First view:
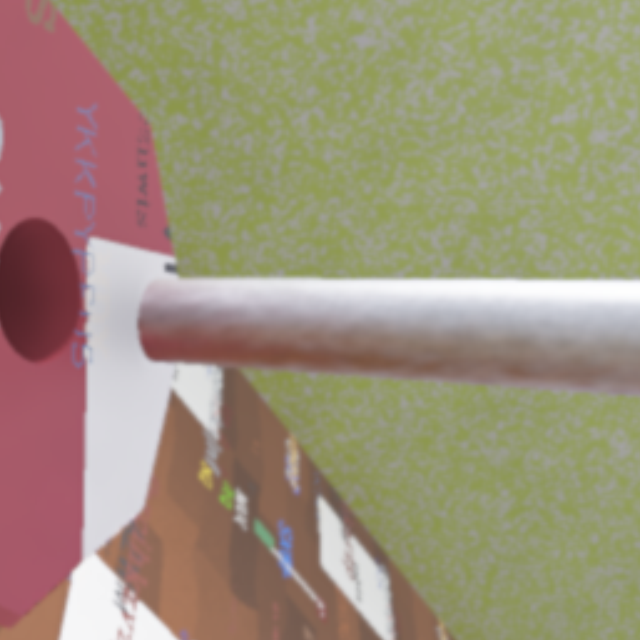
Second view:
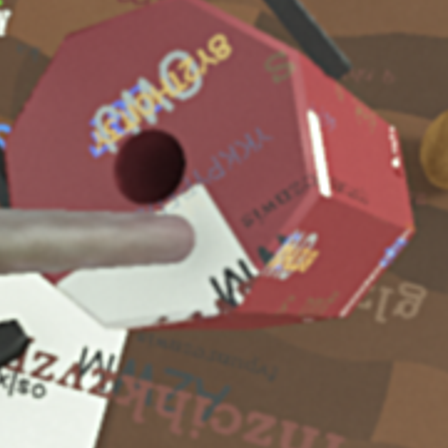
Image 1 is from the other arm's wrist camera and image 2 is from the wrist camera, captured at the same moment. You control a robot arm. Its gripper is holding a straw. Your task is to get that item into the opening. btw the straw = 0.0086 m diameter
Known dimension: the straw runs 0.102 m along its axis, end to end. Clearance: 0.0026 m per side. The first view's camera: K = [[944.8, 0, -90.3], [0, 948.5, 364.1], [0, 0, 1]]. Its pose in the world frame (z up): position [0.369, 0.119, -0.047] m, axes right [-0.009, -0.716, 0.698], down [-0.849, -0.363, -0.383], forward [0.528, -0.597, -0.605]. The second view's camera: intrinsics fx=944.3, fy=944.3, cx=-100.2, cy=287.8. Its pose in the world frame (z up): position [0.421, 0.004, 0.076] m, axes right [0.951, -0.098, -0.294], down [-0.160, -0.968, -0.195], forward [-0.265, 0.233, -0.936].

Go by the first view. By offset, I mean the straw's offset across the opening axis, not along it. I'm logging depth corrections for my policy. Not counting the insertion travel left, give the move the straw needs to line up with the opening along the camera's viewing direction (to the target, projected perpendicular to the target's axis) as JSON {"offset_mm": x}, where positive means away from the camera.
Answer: {"offset_mm": -14.2}
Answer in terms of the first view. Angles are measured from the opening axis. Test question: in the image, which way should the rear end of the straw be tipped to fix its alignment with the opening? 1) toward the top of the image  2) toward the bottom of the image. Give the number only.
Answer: 1
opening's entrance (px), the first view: (39, 290)
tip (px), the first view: (157, 320)
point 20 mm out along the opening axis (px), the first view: (242, 275)
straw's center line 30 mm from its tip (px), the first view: (497, 333)
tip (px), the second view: (171, 239)
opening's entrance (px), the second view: (148, 167)
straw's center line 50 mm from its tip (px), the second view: (9, 242)
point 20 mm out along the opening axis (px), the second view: (97, 150)
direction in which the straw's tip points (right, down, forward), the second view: [0.64, -0.05, 0.77]
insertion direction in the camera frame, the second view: [0.62, 0.04, 0.79]
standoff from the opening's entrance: 4.1 mm
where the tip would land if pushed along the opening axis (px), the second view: (180, 240)
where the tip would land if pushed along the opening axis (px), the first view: (122, 321)
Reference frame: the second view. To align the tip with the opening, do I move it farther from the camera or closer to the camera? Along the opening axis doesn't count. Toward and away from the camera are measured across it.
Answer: farther
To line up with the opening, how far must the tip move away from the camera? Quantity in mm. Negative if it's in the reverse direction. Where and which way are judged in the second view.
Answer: 9.7
